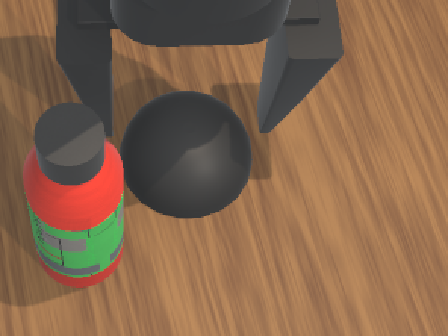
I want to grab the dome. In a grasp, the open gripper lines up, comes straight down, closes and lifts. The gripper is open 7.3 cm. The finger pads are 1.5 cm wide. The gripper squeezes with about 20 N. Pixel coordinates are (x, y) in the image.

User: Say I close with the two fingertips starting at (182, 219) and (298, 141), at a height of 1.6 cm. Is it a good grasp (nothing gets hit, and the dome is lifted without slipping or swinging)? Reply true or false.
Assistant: false
